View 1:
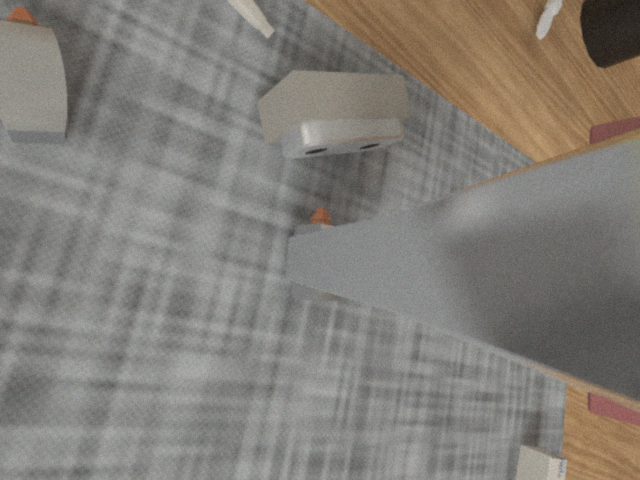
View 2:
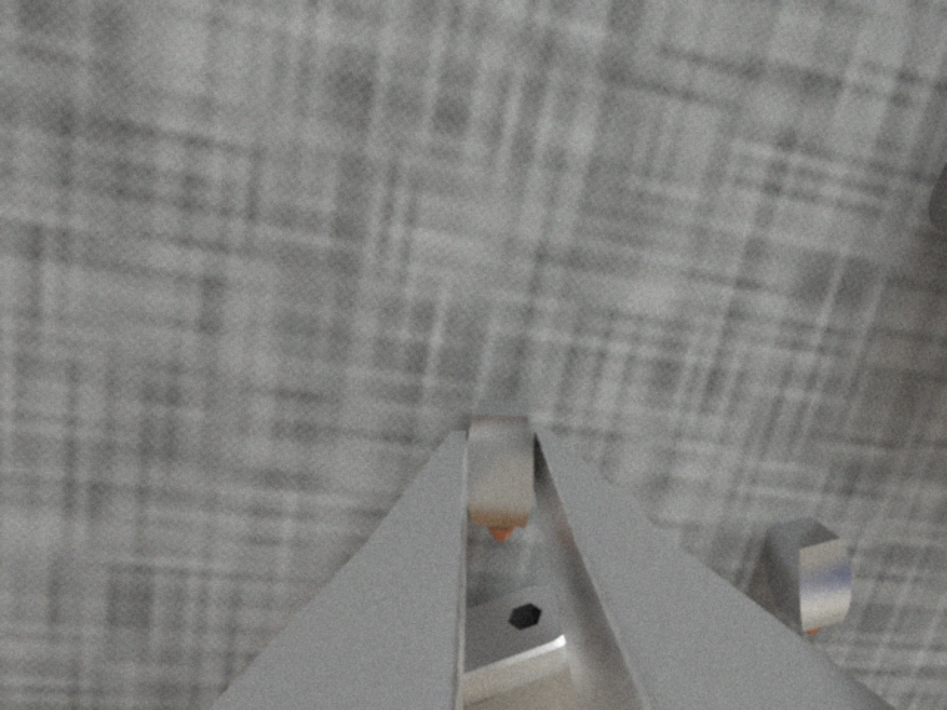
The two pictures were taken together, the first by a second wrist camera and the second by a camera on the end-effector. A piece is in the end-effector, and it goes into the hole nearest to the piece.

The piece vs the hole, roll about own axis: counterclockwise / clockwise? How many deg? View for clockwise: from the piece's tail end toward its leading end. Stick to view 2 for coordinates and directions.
15° clockwise
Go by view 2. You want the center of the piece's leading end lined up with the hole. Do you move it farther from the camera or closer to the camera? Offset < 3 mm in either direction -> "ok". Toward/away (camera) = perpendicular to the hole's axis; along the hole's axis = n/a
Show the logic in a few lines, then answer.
View 2: leading end at (500, 538), hole at (525, 616)
View 1: leading end at (321, 208), hole at (316, 151)
Let g be the gap along the axis, d the offset away from view 2's camera, and s the offset to the right in view 2
s ≈ 0.1 mm
In view 2 it looks 19.5 mm out along the axis: 0.76 g + 0.65 d = 19.5
In view 1 it looks 22.5 mm out along the axis: 0.99 g + 0.13 d - 0.09 s = 22.5
Solving: g = 22.2 mm, d = 4.0 mm
Answer: closer
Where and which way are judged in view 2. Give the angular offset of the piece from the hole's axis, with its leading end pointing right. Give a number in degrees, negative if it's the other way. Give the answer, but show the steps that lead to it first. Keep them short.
Leading end at (500, 538)
30 mm back along its center line: (502, 431)
If it were straight, that would be at (468, 438)
The difference has a component of 34.0 px right
At about 3.98 px/mm, that's 34.0 / 3.98 = 8.5 mm
Its tail end leans asin(8.5 / 30) = 16° that way, so its leading end points left
Answer: -16
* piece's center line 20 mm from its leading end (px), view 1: (318, 258)
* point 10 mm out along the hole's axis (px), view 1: (321, 176)
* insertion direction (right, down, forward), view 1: [-0.20, -0.98, -0.07]
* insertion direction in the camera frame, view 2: [0.28, 0.92, 0.27]
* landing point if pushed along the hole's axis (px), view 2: (522, 606)
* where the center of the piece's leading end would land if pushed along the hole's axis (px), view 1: (310, 153)
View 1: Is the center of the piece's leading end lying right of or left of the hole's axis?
left
